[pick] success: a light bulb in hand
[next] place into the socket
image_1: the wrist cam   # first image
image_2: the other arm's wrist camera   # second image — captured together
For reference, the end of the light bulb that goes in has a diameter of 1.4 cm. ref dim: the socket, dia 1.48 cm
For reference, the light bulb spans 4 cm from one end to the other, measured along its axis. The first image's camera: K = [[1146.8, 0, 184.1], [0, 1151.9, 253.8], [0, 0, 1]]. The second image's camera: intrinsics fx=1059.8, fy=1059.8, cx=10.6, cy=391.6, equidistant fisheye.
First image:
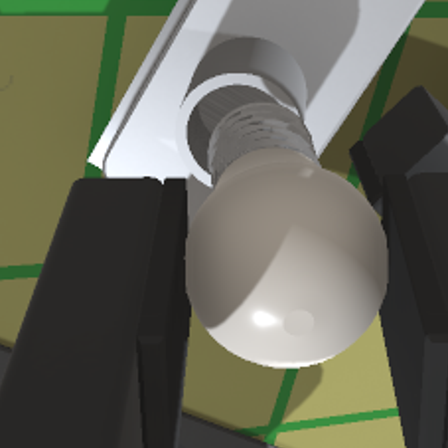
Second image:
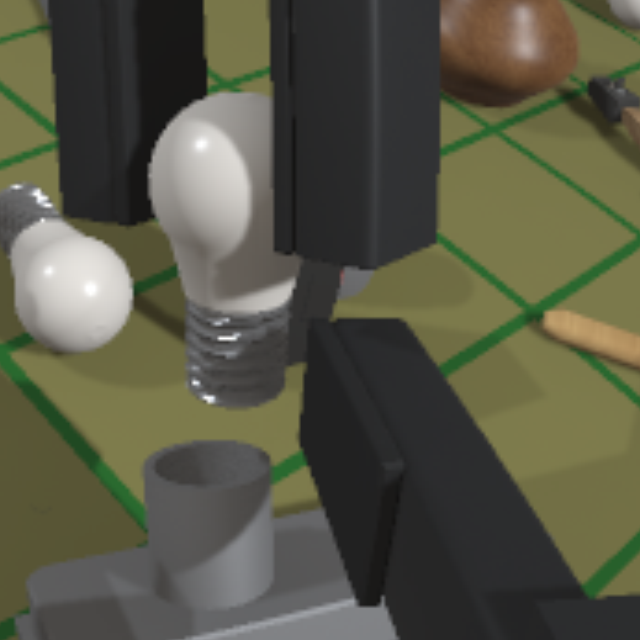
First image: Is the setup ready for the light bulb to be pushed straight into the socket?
No. Tilt the light bulb's tail end 10 deg to the left and 3 deg nearer to the camera, pivoting on its leading end. Move the light bulb 3.1 mm to the left and 3.2 mm further from the camera. Then slide it straight in.
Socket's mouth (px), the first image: (238, 135)
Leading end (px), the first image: (259, 148)
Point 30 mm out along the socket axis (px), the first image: (217, 224)
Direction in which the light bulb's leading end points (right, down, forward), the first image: [-0.04, -0.52, 0.85]
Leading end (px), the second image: (235, 384)
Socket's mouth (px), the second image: (206, 463)
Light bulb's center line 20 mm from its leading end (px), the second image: (238, 246)
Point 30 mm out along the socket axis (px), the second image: (193, 252)
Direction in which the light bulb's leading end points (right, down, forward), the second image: [0.07, 0.87, 0.49]
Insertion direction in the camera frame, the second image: [0.11, 0.94, 0.31]
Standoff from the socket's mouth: 11.5 mm
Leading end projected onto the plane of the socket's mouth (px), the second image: (238, 463)
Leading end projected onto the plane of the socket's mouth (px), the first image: (264, 118)
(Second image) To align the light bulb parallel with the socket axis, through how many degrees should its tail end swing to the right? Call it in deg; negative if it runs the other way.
-4
